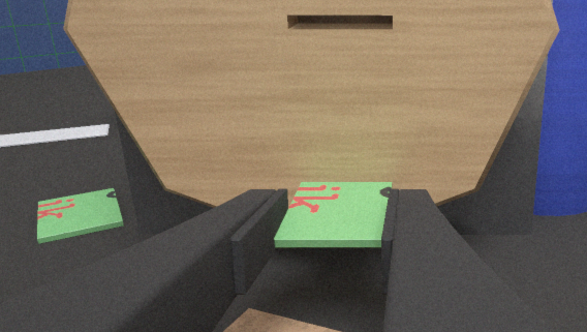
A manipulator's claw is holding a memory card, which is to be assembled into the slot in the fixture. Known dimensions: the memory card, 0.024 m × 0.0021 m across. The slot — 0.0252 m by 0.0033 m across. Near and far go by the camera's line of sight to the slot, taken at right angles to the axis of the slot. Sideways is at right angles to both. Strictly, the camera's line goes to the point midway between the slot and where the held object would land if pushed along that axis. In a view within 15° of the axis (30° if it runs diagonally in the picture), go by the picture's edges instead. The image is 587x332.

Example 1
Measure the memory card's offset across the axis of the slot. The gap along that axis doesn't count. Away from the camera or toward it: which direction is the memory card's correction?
Toward the camera.

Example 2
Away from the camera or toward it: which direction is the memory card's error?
Away from the camera.

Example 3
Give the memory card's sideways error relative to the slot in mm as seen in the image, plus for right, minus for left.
+17.8 mm

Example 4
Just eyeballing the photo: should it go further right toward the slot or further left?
It should go further left.
